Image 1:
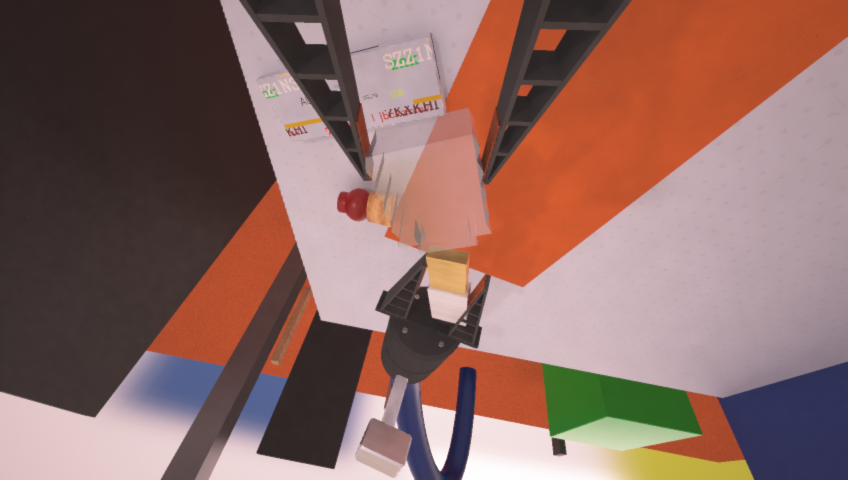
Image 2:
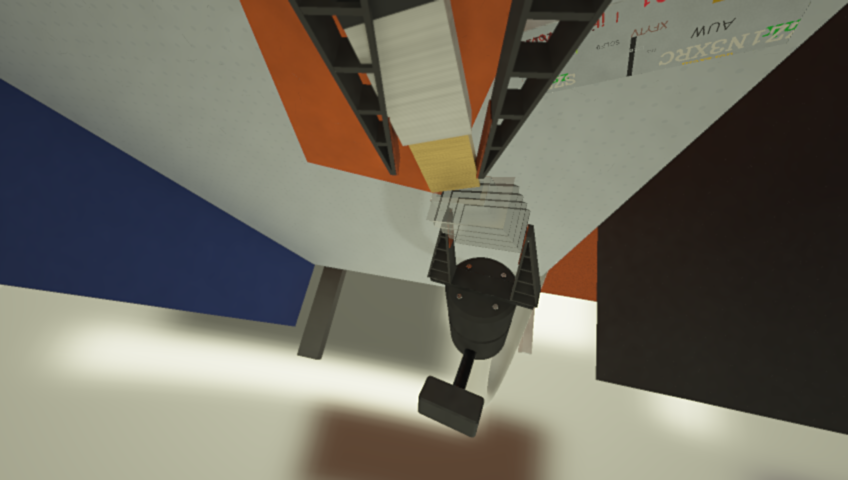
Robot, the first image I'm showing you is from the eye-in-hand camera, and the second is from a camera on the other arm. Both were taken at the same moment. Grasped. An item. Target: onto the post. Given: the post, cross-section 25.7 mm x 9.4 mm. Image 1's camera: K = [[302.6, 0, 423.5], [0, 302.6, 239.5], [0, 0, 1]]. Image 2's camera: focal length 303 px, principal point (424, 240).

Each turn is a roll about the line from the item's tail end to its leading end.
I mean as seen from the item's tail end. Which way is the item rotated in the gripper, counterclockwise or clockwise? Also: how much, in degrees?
Clockwise, 1°
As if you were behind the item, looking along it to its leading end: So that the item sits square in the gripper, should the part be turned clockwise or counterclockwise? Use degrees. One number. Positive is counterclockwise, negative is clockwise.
1
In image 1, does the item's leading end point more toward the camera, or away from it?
Away
